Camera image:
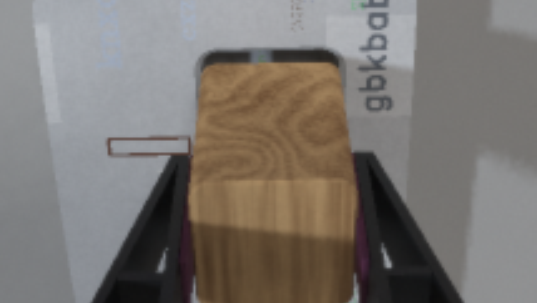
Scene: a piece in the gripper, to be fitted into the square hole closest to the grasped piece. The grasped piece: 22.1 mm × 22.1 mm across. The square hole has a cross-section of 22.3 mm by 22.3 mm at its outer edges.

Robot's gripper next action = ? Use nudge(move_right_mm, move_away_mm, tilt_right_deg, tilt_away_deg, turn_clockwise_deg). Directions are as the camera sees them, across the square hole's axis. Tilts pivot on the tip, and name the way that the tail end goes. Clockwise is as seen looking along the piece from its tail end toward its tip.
nudge(0.0, -0.1, 0, 0, 0)

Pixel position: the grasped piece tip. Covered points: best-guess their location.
(271, 122)

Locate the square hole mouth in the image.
(271, 113)

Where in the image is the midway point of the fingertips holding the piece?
(272, 177)

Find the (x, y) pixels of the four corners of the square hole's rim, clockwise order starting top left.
(200, 54), (340, 51), (338, 168), (206, 171)

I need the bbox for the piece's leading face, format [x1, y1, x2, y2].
[202, 62, 338, 177]

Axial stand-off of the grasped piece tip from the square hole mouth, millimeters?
3 mm

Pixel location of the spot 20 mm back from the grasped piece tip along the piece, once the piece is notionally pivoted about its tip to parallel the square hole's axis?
(274, 192)

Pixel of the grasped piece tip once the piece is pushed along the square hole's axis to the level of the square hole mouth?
(271, 114)
